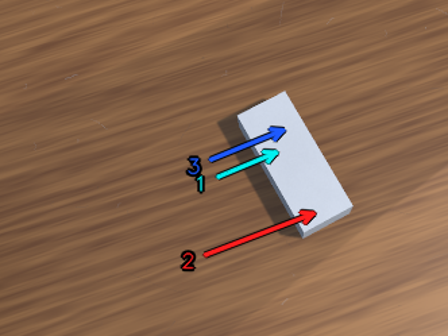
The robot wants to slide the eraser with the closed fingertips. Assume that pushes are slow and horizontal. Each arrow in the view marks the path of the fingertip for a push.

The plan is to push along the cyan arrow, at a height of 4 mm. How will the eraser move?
It slides, and turns clockwise by about 25° (seen from above).
